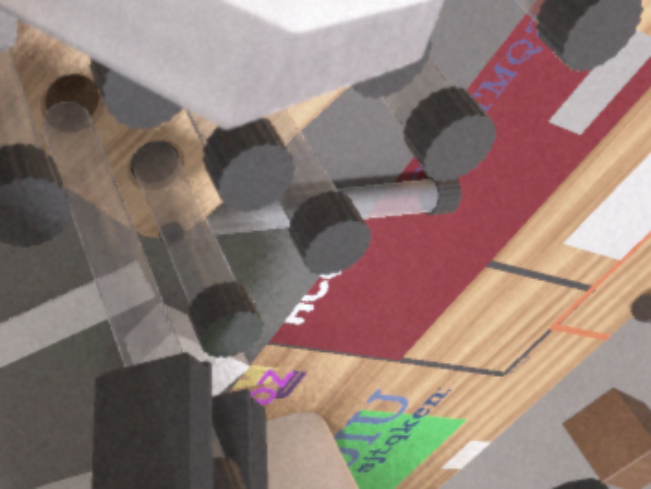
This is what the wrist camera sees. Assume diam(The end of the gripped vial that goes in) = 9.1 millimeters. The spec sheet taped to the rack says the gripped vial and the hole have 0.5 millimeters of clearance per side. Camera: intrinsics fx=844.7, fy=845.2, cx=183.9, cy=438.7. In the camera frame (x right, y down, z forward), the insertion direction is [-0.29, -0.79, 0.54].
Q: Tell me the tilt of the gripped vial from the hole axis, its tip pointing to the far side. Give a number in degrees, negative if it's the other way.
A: -4
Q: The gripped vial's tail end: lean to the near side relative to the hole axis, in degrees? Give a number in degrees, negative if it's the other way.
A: -4
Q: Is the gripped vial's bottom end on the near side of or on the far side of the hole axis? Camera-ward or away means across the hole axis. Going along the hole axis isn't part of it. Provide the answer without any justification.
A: far side
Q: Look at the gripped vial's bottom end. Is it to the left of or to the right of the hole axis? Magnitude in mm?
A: left, 2.6 mm
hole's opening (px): (73, 102)
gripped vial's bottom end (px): (65, 120)
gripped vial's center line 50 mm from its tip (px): (143, 331)
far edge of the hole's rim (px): (82, 125)
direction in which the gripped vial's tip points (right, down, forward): [-0.31, -0.83, 0.47]
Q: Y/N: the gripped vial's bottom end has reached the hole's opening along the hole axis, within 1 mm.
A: yes
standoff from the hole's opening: 0.5 mm
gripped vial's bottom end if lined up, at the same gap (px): (74, 104)
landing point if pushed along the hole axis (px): (64, 119)
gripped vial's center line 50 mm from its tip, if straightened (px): (137, 316)
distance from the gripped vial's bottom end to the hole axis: 3.6 mm
